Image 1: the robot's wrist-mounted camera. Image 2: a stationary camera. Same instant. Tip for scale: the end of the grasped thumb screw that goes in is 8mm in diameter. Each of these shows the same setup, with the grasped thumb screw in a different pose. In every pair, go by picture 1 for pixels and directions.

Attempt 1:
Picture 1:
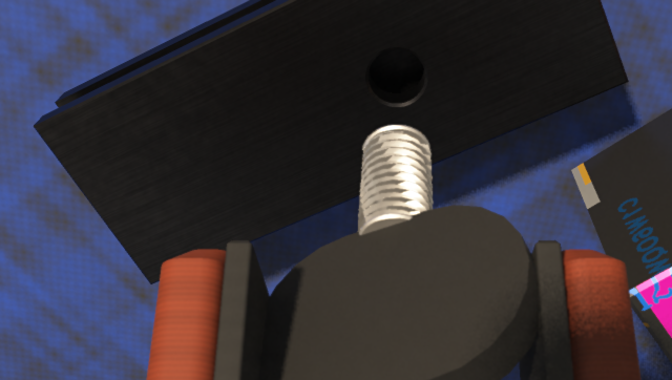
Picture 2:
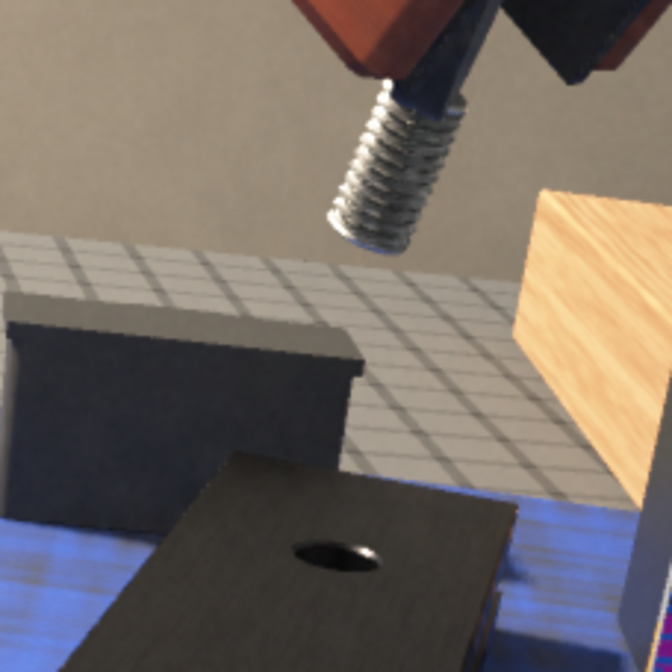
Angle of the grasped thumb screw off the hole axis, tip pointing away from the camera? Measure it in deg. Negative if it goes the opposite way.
-16.8

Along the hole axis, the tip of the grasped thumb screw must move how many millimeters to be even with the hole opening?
30.2 mm

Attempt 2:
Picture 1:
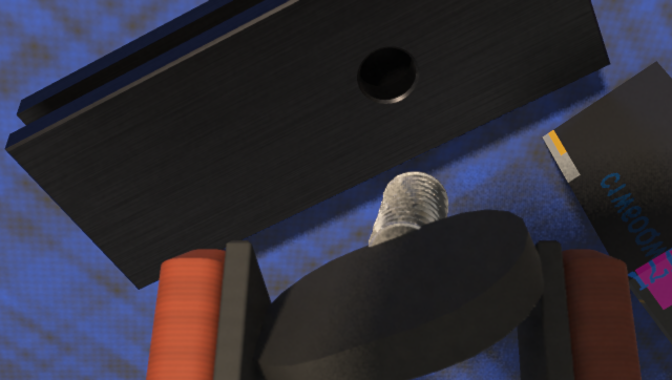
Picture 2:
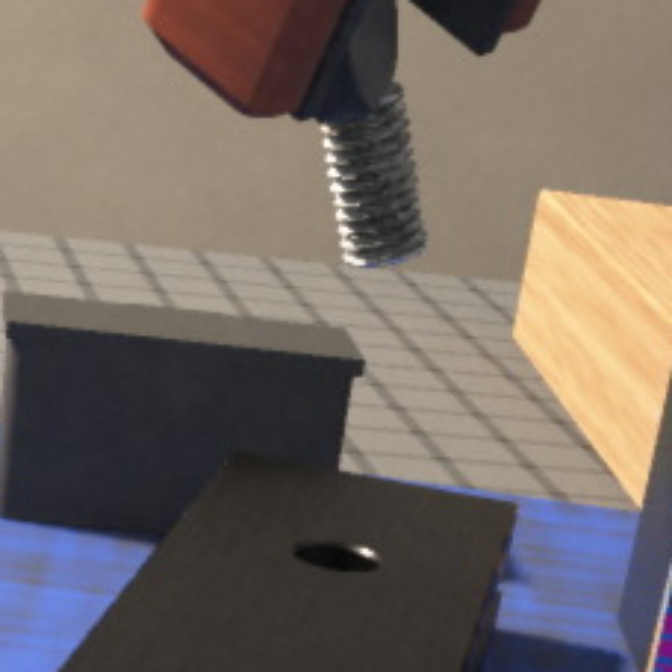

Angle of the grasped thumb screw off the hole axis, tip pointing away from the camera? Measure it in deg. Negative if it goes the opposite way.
16.3

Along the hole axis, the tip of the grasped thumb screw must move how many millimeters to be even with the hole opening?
29.3 mm

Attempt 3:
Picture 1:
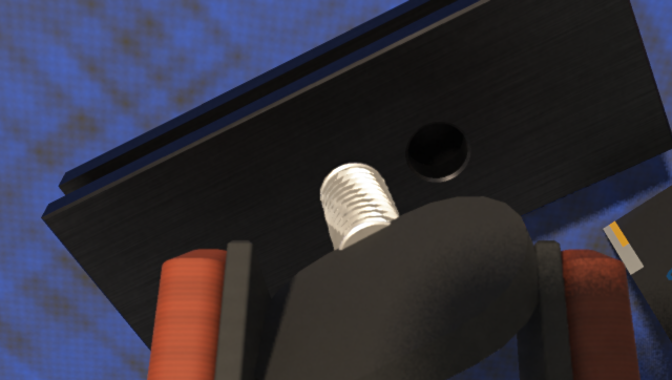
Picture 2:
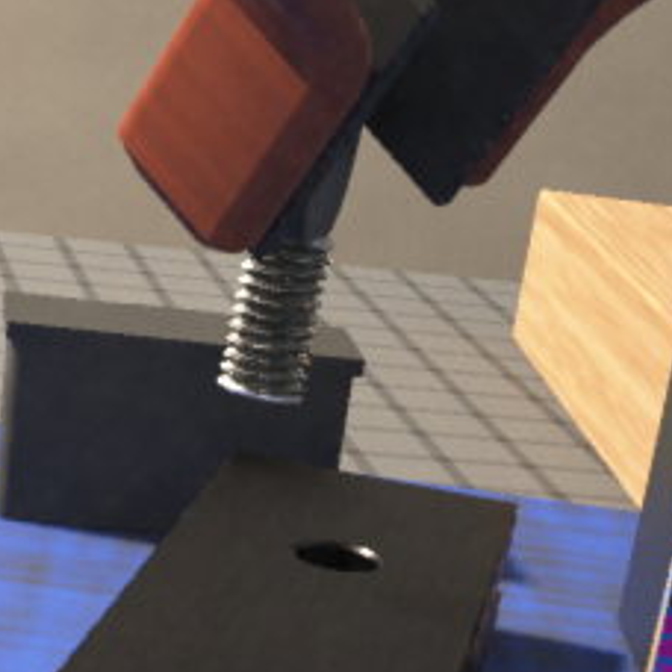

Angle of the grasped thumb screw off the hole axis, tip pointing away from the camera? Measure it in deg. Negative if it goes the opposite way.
-1.5

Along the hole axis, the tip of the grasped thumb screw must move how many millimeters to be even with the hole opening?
16.8 mm
